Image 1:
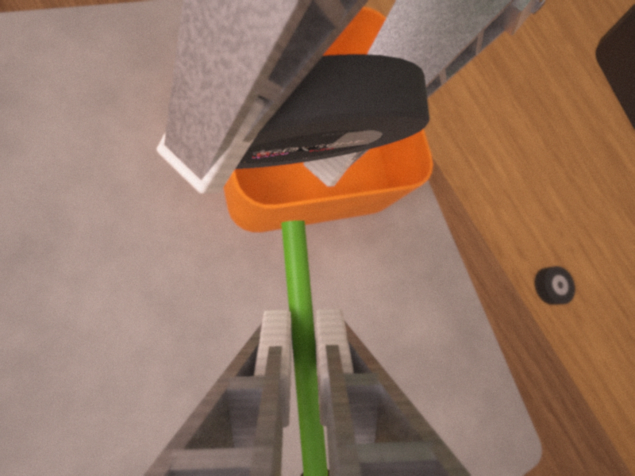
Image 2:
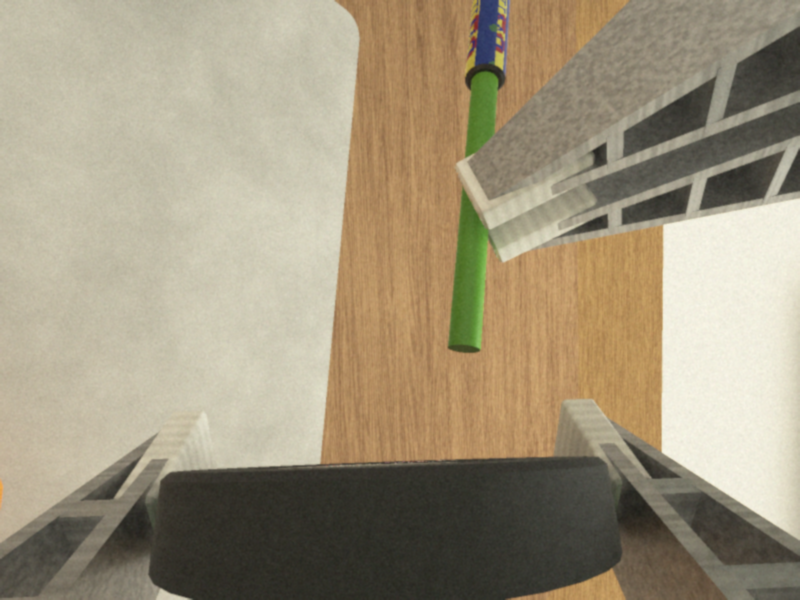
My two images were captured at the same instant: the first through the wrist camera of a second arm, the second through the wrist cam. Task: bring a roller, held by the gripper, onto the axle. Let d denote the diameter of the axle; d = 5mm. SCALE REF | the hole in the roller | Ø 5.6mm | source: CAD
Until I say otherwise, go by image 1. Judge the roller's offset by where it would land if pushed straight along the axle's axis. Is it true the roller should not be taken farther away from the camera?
Yes
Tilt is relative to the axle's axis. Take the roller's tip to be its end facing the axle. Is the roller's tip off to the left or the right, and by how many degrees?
The right, 4°
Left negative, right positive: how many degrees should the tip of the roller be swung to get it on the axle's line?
-4°
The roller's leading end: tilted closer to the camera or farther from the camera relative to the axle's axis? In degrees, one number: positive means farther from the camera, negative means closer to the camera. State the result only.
+8
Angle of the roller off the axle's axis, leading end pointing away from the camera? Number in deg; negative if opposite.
+8
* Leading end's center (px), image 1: (307,148)
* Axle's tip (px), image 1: (293,221)
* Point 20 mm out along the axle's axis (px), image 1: (284,128)
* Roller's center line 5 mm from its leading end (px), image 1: (303,127)
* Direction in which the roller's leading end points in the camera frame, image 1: [0.15, 0.98, 0.10]
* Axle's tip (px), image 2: (464,348)
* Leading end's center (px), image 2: (387,463)
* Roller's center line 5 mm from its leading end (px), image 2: (388,502)
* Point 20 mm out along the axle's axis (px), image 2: (453,490)
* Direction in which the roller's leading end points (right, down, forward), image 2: [-0.03, -0.94, 0.33]
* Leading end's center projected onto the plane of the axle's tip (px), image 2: (402,339)
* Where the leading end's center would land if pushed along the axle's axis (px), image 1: (314,223)
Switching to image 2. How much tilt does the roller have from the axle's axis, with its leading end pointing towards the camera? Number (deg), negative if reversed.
+1
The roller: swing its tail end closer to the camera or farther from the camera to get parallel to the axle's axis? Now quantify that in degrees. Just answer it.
Closer, 1°
